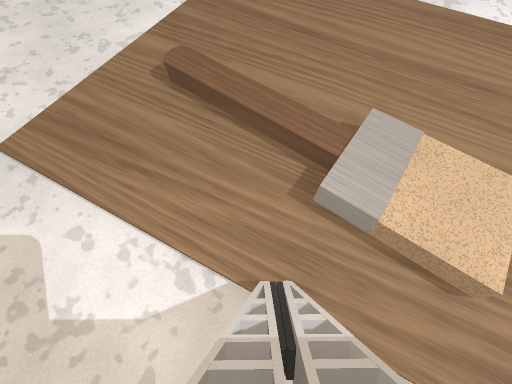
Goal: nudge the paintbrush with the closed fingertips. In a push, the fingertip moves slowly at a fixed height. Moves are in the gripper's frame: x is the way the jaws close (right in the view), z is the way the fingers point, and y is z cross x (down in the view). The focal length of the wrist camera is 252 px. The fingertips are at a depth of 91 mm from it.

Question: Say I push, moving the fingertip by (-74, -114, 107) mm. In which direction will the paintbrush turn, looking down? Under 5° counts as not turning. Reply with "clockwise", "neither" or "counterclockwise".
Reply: neither

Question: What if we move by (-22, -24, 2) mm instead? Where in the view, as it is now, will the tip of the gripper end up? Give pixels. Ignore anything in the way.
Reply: (213, 228)

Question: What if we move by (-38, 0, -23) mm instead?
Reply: (141, 348)
